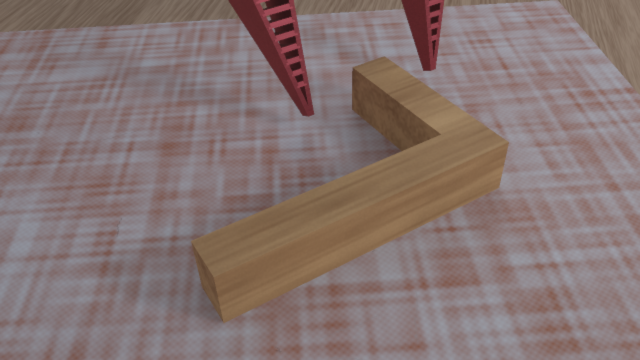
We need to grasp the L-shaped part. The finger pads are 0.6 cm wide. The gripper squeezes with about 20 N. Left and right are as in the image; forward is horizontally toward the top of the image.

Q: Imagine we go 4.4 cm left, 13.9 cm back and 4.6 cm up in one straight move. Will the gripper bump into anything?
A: Yes
